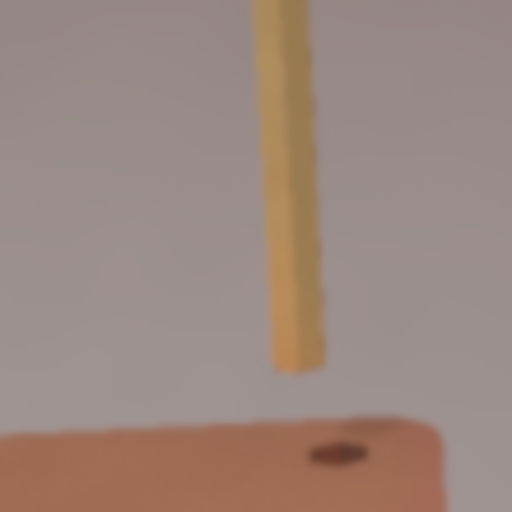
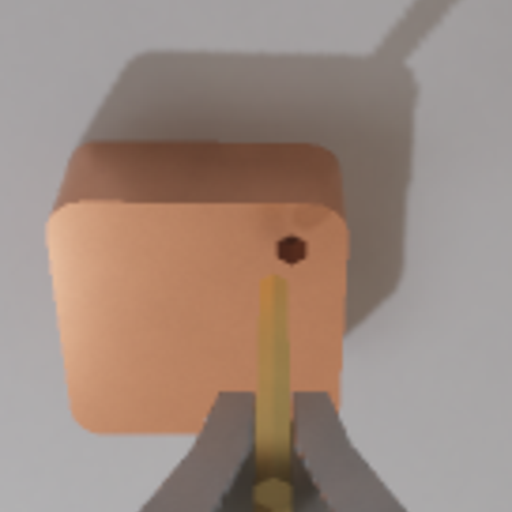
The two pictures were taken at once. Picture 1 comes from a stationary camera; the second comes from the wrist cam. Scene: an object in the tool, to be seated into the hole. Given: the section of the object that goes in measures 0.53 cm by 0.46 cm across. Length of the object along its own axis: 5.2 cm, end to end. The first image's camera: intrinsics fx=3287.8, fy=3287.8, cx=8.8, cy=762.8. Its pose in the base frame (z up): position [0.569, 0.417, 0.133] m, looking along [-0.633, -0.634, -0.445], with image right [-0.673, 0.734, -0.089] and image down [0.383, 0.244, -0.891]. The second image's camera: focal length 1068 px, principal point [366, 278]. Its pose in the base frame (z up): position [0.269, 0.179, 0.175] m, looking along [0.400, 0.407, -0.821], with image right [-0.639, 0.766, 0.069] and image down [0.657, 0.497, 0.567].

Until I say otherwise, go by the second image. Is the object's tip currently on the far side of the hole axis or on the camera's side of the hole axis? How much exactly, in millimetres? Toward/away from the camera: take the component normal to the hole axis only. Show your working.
The second image: leading end at [273, 285], hole at [291, 250]
The first image: leading end at [299, 365], hole at [338, 454]
Let g be the gap along the axis, d the offset away from the second image's camera, and s the offset to the right in the second image
s ≈ -3.0 mm
In the second image it looks 5.8 mm out along the axis: 0.55 g + 0.84 d + 0.01 s = 5.8
In the first image it looks 8.2 mm out along the axis: 0.93 g - 0.37 d = 8.2
Solving: g = 9.2 mm, d = 0.9 mm
Answer: far side, 0.9 mm

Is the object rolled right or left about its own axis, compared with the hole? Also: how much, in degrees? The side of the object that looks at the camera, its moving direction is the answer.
Hard to tell from this view: probably between 30° left and 4° right. A closer look or another angle would help.

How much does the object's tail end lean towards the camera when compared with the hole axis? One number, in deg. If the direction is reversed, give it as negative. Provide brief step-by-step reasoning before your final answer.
If it were straight, the object would be seen about 35° from end-on
It's seen about 35° from end-on
Its tail end leans 35 - 35 = 0°
Answer: 0

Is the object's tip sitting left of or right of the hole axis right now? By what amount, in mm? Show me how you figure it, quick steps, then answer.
Leading end at [273, 285], hole at [291, 250]
Gap along the axis ≈ 9.2 mm
Pushed straight in, it lands at [273, 255]
Its miss has a component of 17.8 px left
Scale that way ≈ 5.87 px/mm
Offset = 17.8 / 5.87 = 3.0 mm
Answer: left, 3.0 mm
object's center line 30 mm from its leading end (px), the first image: [282, 35]
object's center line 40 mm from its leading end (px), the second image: [273, 457]
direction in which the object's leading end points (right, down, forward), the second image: [-0.07, -0.57, 0.82]
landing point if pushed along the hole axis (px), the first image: [304, 459]
